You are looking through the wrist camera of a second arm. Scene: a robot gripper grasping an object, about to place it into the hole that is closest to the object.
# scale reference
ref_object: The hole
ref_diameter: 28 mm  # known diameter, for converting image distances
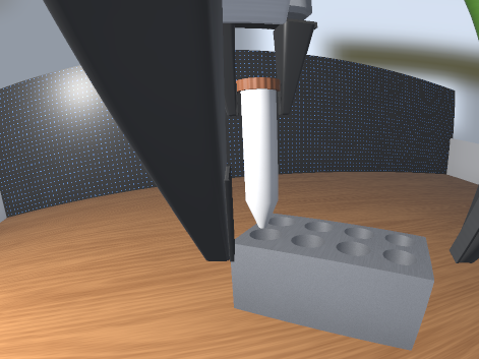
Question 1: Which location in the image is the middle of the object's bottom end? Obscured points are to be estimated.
[262, 227]
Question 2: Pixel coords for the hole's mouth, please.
[265, 234]
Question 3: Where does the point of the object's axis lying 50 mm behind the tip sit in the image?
[261, 169]
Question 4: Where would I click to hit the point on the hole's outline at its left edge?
[249, 234]
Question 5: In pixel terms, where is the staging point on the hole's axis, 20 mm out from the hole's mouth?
[265, 211]
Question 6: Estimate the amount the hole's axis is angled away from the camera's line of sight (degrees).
69°
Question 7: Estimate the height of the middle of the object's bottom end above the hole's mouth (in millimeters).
4.9 mm
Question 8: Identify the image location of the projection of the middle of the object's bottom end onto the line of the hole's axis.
[265, 228]
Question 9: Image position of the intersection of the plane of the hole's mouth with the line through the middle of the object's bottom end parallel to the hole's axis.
[262, 232]
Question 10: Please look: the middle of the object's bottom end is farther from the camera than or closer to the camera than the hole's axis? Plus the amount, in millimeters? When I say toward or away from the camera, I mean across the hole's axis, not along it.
Can't tell exactly from this view: somewhere between 0.0 mm and 11.0 mm farther. A closer look or another angle would help.
